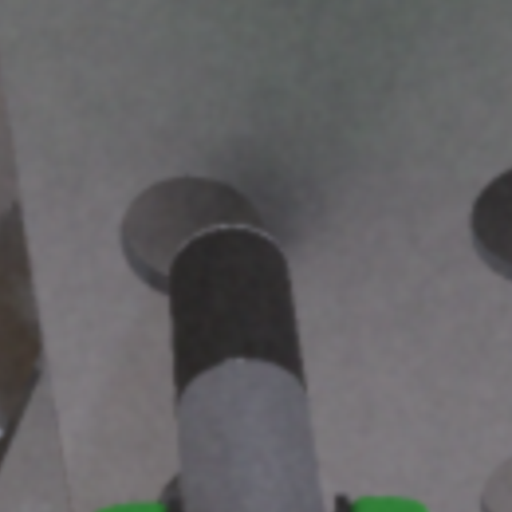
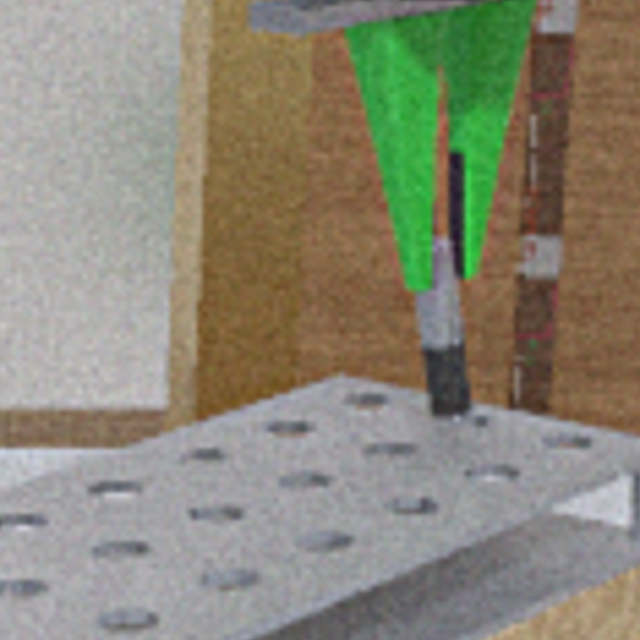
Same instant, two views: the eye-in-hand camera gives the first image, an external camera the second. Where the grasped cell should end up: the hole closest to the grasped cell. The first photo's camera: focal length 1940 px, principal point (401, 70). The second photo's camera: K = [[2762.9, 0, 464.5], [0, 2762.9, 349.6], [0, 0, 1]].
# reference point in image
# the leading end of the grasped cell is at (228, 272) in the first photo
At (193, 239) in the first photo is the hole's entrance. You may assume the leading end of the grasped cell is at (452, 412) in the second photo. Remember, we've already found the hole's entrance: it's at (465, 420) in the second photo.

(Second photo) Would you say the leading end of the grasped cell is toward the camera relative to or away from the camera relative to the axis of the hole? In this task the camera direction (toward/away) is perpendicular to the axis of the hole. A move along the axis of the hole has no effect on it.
Toward
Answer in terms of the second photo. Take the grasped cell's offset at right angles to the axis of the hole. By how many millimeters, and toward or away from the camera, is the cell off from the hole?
1.4 mm toward the camera.
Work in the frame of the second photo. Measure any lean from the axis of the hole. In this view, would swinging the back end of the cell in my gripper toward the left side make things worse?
Yes
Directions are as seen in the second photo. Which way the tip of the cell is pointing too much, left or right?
It points too much to the right.
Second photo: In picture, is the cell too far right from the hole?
No
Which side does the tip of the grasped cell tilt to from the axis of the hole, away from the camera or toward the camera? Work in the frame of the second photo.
Away
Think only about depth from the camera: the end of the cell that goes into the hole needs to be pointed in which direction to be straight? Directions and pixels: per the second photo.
Toward the camera
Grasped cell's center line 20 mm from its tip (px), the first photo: (243, 420)
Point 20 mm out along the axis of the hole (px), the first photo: (168, 374)
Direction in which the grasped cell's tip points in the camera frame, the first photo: [-0.14, -0.49, 0.86]
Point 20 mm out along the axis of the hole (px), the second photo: (465, 342)
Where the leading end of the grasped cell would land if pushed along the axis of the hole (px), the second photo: (452, 422)
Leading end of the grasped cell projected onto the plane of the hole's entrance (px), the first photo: (230, 256)
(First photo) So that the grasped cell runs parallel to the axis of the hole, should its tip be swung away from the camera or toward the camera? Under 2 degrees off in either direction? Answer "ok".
ok
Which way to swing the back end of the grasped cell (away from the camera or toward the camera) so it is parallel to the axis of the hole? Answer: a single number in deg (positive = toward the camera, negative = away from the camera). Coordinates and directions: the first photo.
1
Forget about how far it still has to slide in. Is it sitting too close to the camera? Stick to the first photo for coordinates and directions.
No
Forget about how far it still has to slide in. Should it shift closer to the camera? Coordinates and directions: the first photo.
Yes
